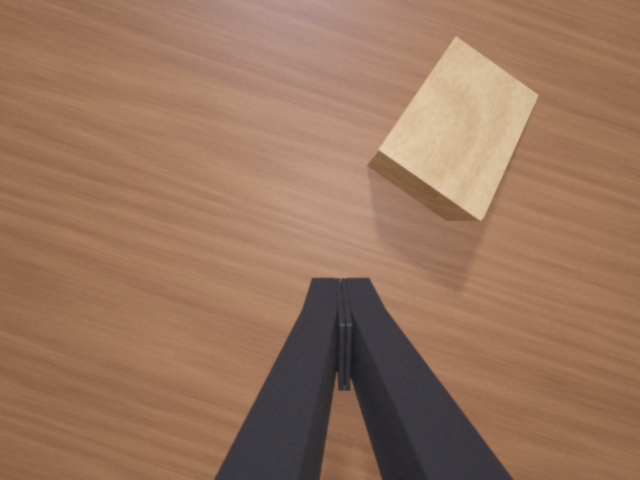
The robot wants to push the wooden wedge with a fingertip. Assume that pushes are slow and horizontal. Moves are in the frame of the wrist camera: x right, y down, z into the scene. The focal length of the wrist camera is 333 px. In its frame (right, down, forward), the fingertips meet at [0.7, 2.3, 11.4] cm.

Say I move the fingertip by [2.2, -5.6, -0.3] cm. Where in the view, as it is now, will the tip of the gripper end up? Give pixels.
[407, 139]

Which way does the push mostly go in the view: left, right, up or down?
up

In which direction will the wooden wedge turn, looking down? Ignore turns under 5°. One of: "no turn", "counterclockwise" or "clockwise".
clockwise

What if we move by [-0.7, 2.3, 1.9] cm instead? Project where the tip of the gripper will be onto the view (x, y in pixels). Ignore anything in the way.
[319, 353]
